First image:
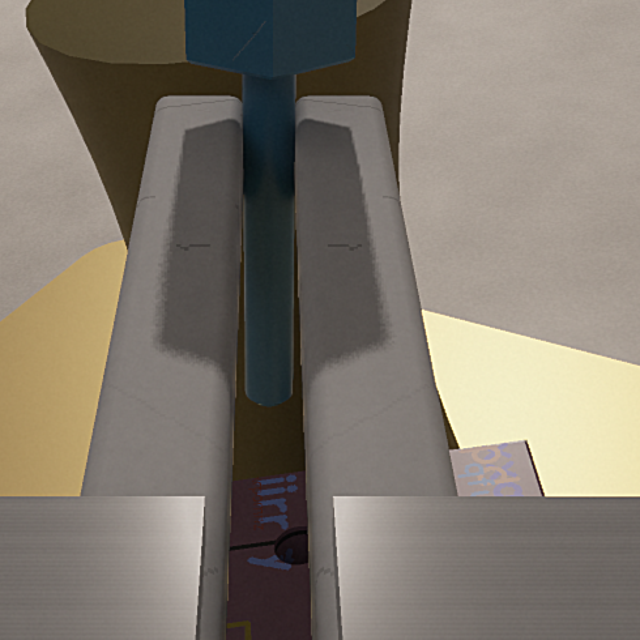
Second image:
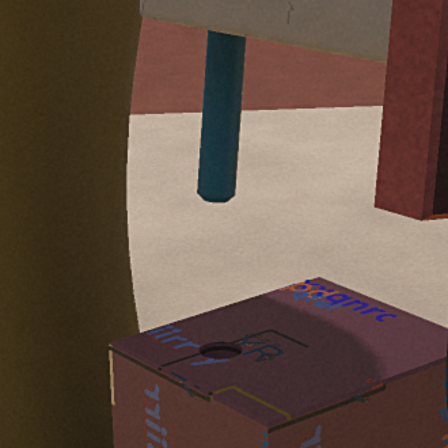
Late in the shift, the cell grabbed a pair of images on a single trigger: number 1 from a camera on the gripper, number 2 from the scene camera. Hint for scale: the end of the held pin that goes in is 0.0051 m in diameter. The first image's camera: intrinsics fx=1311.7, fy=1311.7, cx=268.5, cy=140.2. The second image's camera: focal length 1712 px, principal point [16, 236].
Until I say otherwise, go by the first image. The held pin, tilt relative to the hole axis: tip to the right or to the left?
Left
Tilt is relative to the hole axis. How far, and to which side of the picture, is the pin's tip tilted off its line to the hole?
8.8° to the left
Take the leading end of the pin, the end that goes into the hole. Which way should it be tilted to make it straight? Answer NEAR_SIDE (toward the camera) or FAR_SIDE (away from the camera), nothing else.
FAR_SIDE
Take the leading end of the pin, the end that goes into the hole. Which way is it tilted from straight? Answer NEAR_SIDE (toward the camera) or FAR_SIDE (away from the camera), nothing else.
NEAR_SIDE
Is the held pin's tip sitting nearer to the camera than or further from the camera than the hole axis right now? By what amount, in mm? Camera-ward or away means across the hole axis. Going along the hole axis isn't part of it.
0.0 mm
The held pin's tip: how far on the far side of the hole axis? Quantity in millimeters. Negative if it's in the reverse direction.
0.0
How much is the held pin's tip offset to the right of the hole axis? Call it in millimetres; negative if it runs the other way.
-0.3
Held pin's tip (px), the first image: [269, 397]
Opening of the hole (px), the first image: [299, 545]
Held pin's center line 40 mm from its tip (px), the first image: [269, 48]
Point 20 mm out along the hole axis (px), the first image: [273, 409]
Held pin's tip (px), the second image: [215, 200]
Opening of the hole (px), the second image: [220, 350]
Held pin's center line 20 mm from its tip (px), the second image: [226, 50]
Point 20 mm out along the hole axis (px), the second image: [217, 212]
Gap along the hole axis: 21.8 mm
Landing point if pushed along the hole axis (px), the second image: [219, 350]
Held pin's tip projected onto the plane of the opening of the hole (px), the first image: [297, 545]
